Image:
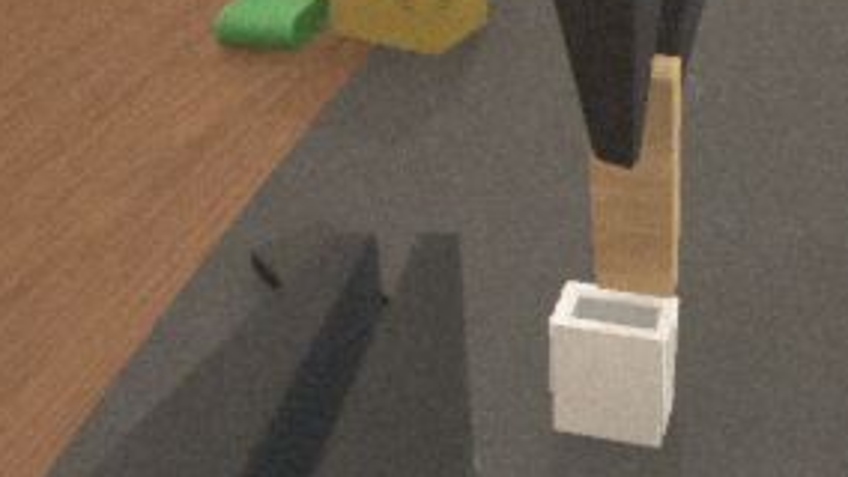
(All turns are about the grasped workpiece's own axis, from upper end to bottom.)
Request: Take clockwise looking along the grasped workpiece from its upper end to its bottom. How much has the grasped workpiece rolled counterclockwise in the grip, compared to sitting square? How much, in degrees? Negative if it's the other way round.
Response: 16

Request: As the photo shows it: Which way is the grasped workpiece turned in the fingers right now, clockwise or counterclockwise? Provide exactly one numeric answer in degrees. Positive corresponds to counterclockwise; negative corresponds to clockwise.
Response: 16
